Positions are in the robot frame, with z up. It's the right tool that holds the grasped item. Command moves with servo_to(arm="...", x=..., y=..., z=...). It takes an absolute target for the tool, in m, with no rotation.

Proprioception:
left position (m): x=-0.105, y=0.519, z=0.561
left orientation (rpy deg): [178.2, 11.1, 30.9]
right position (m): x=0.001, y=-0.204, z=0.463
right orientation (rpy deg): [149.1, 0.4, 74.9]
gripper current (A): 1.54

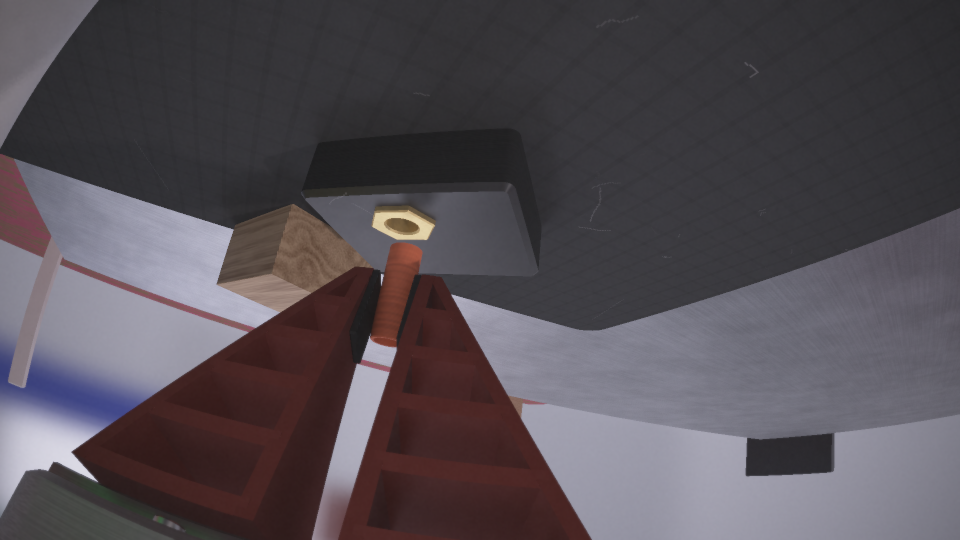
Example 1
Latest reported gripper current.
1.54 A

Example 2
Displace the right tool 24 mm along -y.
servo_to(arm="right", x=0.001, y=-0.228, z=0.463)

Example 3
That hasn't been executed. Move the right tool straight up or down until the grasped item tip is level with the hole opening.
servo_to(arm="right", x=0.001, y=-0.204, z=0.455)
